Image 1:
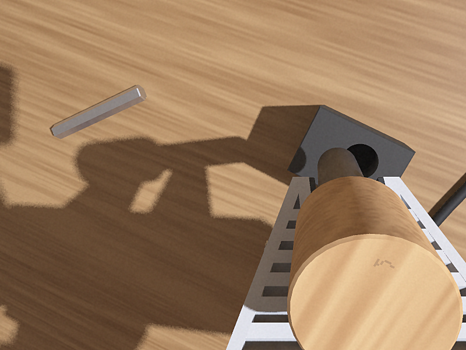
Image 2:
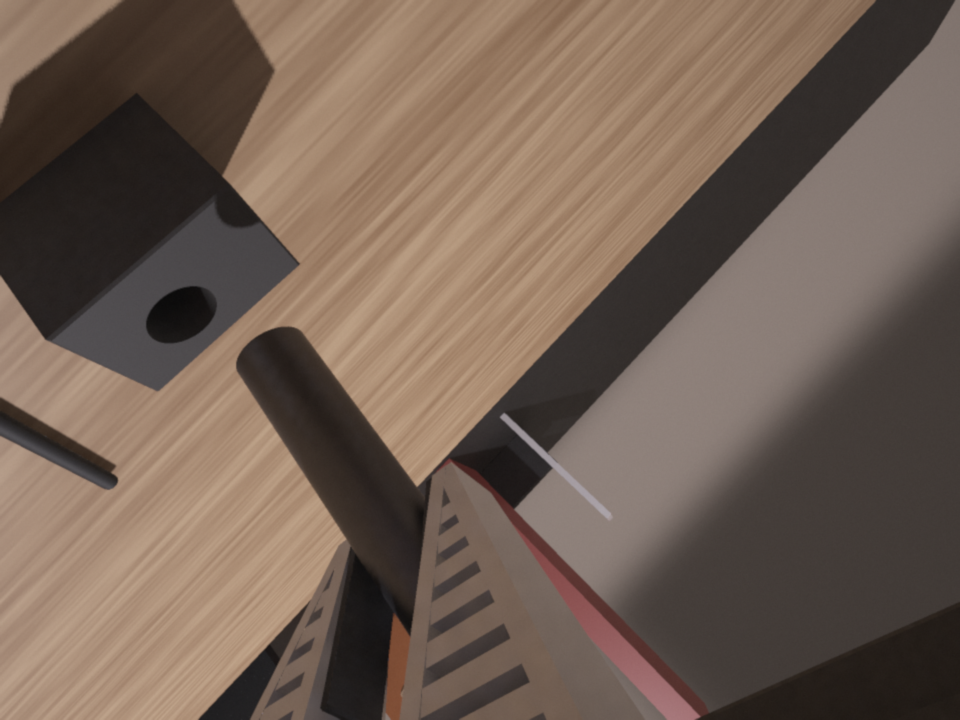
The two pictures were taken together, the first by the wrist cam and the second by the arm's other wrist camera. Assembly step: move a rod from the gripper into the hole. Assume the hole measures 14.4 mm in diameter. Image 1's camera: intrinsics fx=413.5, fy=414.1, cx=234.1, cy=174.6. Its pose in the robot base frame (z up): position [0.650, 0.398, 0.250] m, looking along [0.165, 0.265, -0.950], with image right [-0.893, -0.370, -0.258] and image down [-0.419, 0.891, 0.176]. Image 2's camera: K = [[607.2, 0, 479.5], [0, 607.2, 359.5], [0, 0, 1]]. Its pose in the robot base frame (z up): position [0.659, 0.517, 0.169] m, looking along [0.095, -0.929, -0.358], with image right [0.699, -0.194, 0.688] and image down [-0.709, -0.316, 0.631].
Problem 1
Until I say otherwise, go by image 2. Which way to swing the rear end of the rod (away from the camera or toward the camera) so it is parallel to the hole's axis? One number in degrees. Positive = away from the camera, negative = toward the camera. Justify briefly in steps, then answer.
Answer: If it were straight, the rod would be seen about 55° from end-on
It's seen about 55° from end-on
Its rear end leans 55 - 55 = 0°
=> 0
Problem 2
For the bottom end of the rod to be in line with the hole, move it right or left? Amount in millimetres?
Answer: 7.7 mm left
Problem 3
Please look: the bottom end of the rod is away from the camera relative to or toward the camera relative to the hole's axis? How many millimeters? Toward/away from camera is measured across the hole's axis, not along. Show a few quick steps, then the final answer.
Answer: Tip at (271, 353), hole at (182, 315)
Gap along the axis ≈ 22.6 mm
Pushed straight in, it lands at (207, 282)
Its miss has a component of 12.9 px toward the camera
Scale that way ≈ 3.6 px/mm
Offset = 12.9 / 3.6 = 3.6 mm
=> 3.6 mm toward
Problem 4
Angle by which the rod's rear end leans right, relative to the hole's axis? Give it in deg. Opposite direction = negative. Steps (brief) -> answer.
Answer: Tip at (271, 353)
30 mm back along its center line: (357, 477)
If it were straight, that would be at (373, 466)
The difference has a component of 18.9 px left
At about 6.22 px/mm, that's 18.9 / 6.22 = 3.0 mm
Its rear end leans asin(3.0 / 30) = 6° that way, so its tip points right
=> -6
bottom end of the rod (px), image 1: (337, 166)
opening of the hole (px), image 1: (359, 161)
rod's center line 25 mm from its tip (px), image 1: (341, 185)
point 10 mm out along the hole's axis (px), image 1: (360, 165)
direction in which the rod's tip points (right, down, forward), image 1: [0.18, -0.25, 0.95]
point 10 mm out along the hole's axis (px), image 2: (209, 346)
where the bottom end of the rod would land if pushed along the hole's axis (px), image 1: (338, 157)
